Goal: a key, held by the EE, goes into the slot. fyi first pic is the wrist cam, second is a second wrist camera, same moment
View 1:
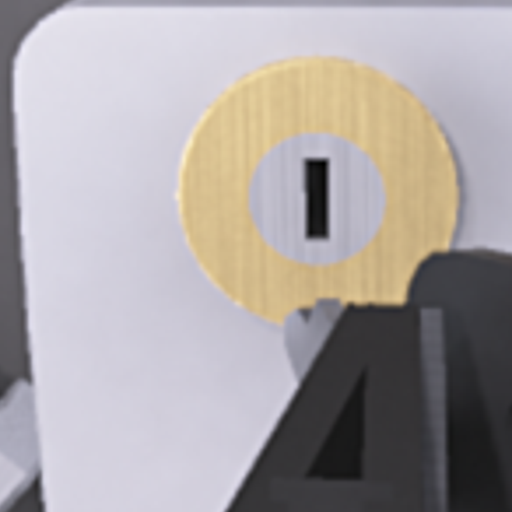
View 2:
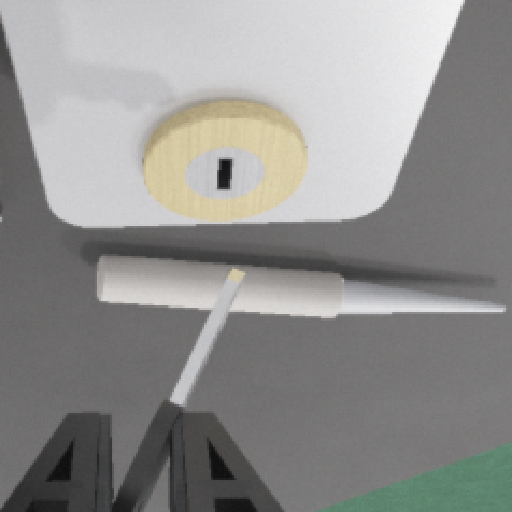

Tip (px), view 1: (294, 331)
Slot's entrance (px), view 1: (316, 199)
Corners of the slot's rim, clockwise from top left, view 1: (303, 157), (328, 157), (330, 240), (305, 240)
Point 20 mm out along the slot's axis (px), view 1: (307, 256)
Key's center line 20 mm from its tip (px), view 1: (390, 370)
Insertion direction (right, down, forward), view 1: [-0.08, -0.12, 0.99]
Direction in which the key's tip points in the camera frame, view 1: [-0.51, 0.05, 0.86]
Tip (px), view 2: (238, 273)
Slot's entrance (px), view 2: (224, 174)
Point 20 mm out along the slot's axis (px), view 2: (229, 272)
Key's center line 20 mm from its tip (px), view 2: (188, 381)
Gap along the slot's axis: 23.8 mm
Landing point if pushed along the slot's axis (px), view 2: (232, 152)
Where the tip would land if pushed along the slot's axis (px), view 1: (307, 253)

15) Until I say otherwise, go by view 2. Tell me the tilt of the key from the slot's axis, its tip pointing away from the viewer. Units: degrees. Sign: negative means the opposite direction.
-8

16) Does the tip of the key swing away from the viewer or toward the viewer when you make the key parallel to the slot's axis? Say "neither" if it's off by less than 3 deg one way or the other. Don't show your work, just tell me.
Away

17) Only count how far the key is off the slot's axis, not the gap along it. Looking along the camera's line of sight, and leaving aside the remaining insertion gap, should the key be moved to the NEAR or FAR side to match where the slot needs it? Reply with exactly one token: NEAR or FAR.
FAR

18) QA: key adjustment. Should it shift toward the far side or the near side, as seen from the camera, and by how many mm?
Far side, 5.9 mm

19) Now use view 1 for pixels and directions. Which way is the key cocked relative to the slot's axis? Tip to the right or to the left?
Left

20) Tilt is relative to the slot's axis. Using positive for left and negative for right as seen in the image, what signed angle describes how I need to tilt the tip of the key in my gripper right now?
-24°

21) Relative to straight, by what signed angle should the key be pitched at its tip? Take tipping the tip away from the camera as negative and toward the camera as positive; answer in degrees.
+15°

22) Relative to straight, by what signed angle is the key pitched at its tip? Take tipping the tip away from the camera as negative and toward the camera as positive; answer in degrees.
-15°
